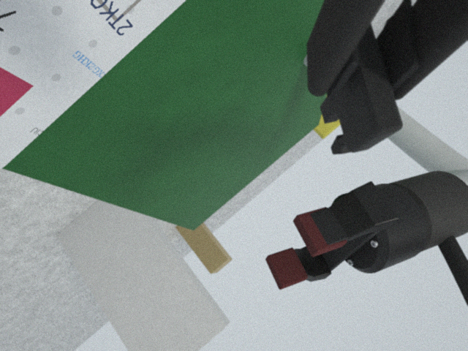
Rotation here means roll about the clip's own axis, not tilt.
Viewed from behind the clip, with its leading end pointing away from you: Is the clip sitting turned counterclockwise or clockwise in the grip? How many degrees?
Counterclockwise, 14 degrees
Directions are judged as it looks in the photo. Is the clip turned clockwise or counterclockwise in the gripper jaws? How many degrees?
Counterclockwise, 14 degrees
